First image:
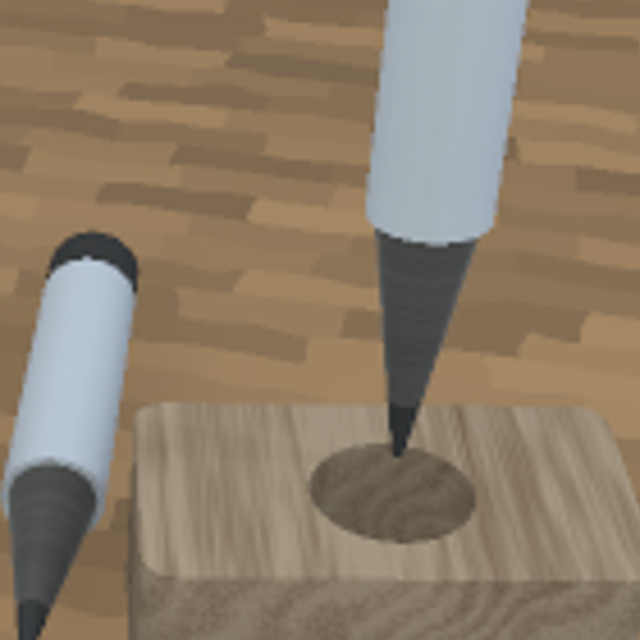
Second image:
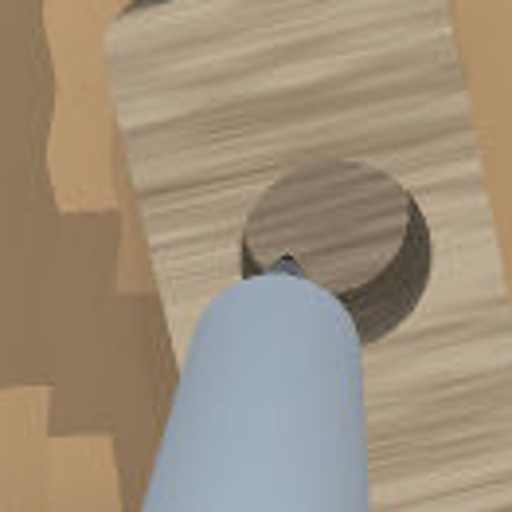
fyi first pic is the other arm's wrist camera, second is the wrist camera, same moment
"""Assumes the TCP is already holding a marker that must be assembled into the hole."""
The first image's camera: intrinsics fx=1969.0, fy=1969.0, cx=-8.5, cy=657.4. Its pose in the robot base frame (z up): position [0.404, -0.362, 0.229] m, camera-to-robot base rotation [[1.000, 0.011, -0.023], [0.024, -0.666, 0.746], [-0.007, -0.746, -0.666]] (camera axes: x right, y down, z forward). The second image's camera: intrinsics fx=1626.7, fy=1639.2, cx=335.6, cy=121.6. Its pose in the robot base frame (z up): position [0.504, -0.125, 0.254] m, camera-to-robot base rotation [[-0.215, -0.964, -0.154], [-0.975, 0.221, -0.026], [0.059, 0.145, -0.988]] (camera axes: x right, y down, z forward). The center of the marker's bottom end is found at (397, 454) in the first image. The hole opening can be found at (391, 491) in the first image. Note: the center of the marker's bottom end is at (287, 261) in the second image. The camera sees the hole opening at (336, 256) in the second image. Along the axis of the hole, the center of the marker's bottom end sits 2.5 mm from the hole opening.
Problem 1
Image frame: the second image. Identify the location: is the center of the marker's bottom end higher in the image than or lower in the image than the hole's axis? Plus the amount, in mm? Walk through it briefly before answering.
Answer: Leading end at (287, 261), hole at (336, 256)
Gap along the axis ≈ 2.5 mm
Pushed straight in, it lands at (286, 257)
Its miss has a component of 0.5 px down in the image
Scale that way ≈ 7.8 px/mm
Offset = 0.5 / 7.8 = 0.1 mm
So: Lower, 0.1 mm
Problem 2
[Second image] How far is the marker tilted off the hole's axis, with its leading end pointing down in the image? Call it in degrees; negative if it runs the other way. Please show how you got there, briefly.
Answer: Leading end at (287, 261)
50 mm back along its center line: (271, 395)
If it were straight, that would be at (302, 383)
The difference has a component of 11.4 px down in the image
At about 10.31 px/mm, that's 11.4 / 10.31 = 1.1 mm
Its back end leans asin(1.1 / 50) = 1° that way, so its leading end points up in the image
So: -1
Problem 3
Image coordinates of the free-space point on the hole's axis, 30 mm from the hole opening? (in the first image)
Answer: (419, 317)
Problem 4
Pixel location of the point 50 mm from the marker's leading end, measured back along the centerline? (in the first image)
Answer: (439, 136)
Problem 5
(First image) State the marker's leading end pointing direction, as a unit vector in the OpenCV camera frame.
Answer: [0.01, 0.79, 0.62]
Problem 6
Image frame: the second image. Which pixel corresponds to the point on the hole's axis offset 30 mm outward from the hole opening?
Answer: (352, 318)
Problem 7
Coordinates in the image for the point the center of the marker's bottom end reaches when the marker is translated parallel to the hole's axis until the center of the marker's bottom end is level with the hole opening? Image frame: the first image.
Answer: (395, 467)
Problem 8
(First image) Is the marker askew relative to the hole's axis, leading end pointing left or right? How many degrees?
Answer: Right, 1 degree
